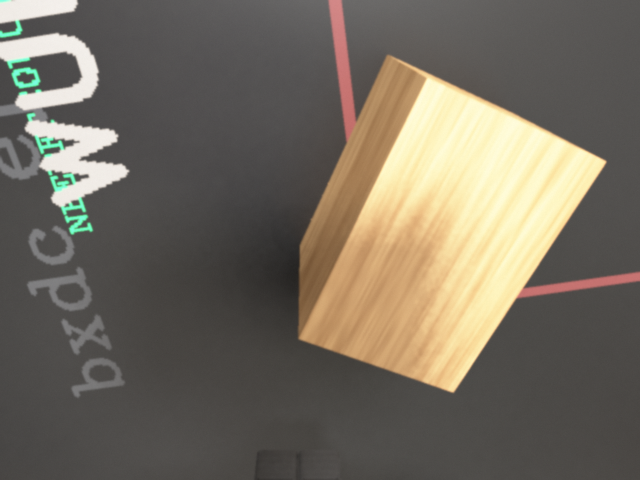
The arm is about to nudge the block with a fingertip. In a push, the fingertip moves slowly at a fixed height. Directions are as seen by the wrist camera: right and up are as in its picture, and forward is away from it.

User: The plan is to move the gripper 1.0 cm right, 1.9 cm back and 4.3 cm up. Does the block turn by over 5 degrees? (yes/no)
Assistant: yes

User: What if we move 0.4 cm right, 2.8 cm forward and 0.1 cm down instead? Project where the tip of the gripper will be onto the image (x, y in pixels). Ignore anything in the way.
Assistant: (317, 428)

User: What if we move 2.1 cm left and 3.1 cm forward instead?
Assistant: (231, 422)
